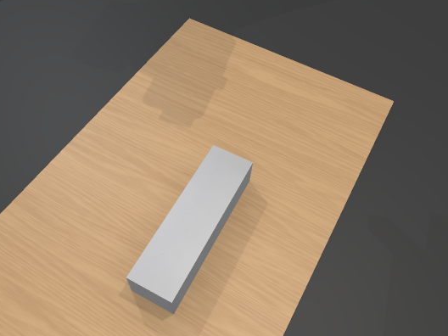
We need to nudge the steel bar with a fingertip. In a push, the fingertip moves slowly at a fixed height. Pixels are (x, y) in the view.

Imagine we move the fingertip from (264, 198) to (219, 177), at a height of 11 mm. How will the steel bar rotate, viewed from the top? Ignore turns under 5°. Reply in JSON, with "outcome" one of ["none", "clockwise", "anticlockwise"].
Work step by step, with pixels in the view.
In the view, it goes mostly left.
The center of mass is at (195, 223).
The push's line passes above the center of mass.
Pushing left, above the center of mass, turns it counterclockwise.
Answer: {"outcome": "anticlockwise"}
